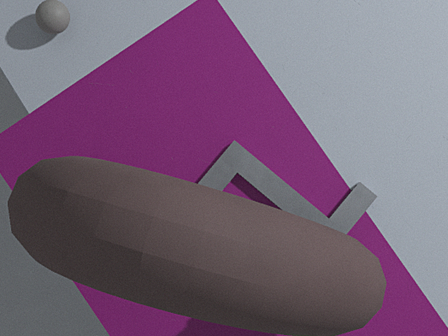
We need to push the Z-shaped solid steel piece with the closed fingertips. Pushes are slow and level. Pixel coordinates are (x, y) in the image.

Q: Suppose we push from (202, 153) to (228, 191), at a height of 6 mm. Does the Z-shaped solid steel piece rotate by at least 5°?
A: Yes.
